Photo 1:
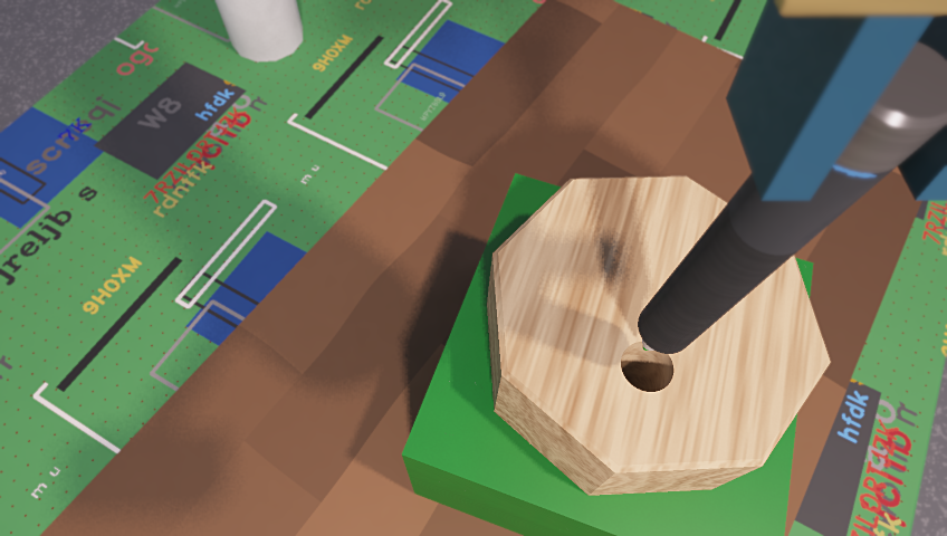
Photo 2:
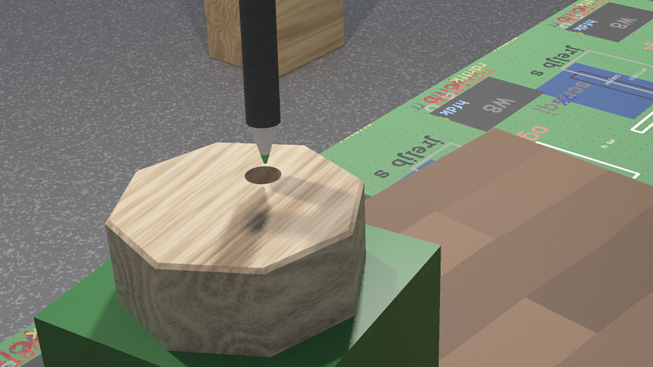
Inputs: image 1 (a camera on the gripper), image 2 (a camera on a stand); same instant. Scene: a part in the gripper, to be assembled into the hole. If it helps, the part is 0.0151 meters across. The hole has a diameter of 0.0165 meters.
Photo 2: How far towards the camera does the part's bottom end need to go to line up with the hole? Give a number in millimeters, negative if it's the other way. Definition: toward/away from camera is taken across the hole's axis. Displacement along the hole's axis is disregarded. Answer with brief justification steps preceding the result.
Photo 2: lower end at (265, 163), hole at (263, 175)
Photo 1: lower end at (645, 348), hole at (647, 366)
Let g be the gap along the axis, d the offset away from photo 2's camera, and s the offset to the right in photo 2
s ≈ 1.4 mm
In photo 2 it looks 5.2 mm out along the axis: 0.87 g + 0.49 d = 5.2
In photo 1 it looks -3.7 mm across the axis (right is positive): 0.85 d - 0.53 s = -3.7
Solving: g = 7.9 mm, d = -3.5 mm
Answer: -3.5
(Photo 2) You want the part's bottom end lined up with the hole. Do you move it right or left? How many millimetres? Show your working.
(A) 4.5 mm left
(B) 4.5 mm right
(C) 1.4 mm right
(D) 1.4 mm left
Lower end at (265, 163), hole at (263, 175)
Gap along the axis ≈ 7.8 mm
Pushed straight in, it lands at (266, 178)
Its miss has a component of 3.2 px right
Scale that way ≈ 2.25 px/mm
Offset = 3.2 / 2.25 = 1.4 mm
Answer: D
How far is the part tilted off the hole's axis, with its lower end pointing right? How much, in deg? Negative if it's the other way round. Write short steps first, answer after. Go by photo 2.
Lower end at (265, 163)
50 mm back along its center line: (259, 54)
If it were straight, that would be at (257, 58)
The difference has a component of 2.8 px right
At about 2.4 px/mm, that's 2.8 / 2.4 = 1.2 mm
Its upper end leans asin(1.2 / 50) = 1° that way, so its lower end points left
Answer: -1
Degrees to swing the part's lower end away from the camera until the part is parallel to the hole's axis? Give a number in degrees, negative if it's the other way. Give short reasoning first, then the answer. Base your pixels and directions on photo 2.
Lower end at (265, 163)
50 mm back along its center line: (259, 54)
If it were straight, that would be at (257, 58)
The difference has a component of 3.6 px farther from the camera
At about 0.94 px/mm, that's 3.6 / 0.94 = 3.8 mm
Its upper end leans asin(3.8 / 50) = 4° that way, so its lower end points closer to the camera
Answer: 4
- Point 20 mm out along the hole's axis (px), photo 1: (666, 342)
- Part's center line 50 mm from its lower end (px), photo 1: (705, 285)
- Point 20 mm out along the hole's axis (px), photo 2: (260, 135)
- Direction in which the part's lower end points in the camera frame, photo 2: [0.02, 0.90, 0.43]
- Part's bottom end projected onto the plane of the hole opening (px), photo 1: (638, 357)
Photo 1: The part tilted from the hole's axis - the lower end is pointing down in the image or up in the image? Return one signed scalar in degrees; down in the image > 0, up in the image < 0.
-5
